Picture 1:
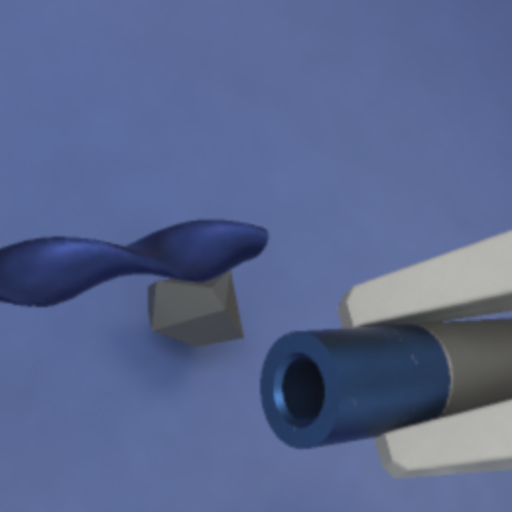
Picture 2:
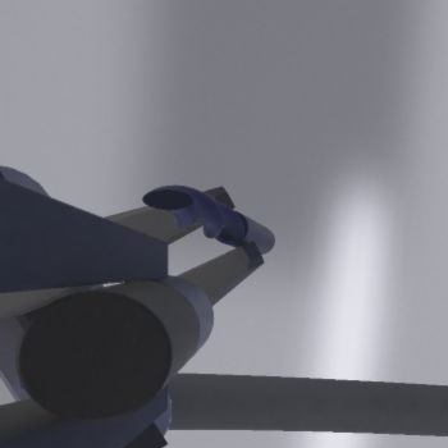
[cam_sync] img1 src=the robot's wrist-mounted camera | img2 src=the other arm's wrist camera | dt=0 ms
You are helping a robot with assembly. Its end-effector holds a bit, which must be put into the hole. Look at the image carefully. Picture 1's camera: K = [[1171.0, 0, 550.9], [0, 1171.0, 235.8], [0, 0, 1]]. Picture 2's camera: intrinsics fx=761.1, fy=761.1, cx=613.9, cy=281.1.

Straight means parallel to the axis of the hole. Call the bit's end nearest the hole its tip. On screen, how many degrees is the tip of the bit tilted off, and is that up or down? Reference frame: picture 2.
5°, up
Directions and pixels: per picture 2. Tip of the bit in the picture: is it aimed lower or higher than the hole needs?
higher
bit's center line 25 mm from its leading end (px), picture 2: (200, 214)
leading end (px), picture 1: (253, 244)
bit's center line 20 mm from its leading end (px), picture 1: (137, 259)
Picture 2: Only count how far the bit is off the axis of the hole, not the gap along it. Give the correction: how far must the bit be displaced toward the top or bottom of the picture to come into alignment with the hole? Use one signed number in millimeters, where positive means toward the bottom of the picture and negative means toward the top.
+24.7 mm
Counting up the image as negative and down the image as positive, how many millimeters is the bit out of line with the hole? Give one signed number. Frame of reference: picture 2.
-24.7 mm
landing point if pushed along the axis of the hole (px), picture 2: (167, 199)
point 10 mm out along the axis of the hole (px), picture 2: (172, 314)
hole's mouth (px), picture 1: (298, 390)
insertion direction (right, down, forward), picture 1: [0.59, 0.02, 0.81]
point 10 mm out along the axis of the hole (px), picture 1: (246, 396)
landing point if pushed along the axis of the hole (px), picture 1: (257, 244)
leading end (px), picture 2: (168, 199)
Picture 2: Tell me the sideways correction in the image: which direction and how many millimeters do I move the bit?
Left, 1.1 mm
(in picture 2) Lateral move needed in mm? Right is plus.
-1.1 mm
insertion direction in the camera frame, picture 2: [0.38, 0.04, -0.92]
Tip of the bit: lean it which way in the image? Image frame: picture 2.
Right
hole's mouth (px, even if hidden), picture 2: (164, 318)
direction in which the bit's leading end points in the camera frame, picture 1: [0.66, -0.11, 0.74]
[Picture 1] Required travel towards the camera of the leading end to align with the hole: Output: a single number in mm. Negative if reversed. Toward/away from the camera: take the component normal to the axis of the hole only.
8.6
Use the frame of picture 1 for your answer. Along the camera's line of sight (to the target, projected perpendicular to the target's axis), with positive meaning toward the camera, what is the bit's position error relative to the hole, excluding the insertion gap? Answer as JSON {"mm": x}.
{"mm": -8.6}
